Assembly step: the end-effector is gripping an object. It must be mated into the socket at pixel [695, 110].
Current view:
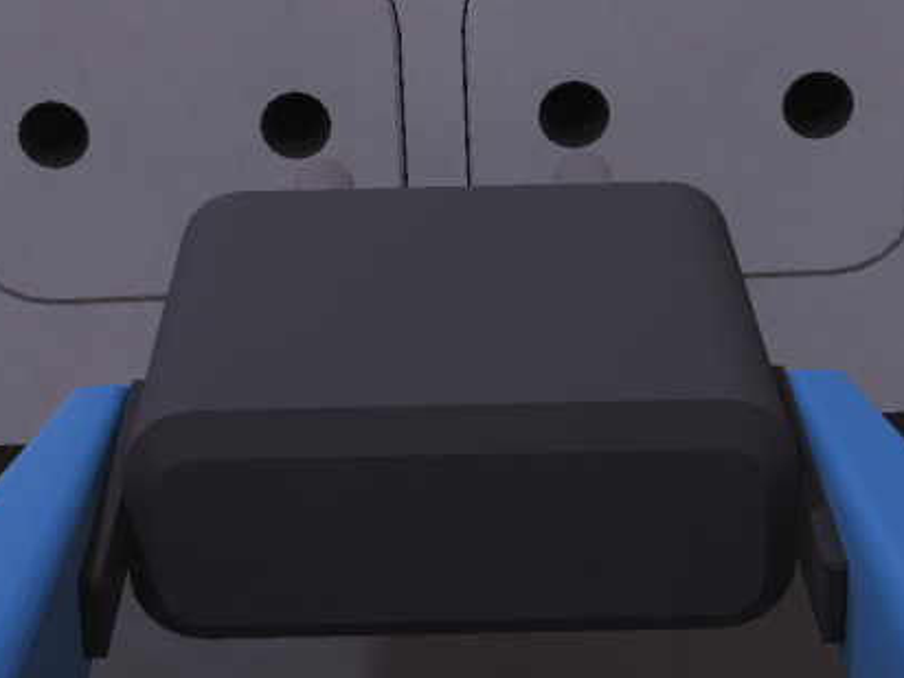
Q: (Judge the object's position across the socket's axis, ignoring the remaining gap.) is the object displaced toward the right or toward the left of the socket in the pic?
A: toward the left
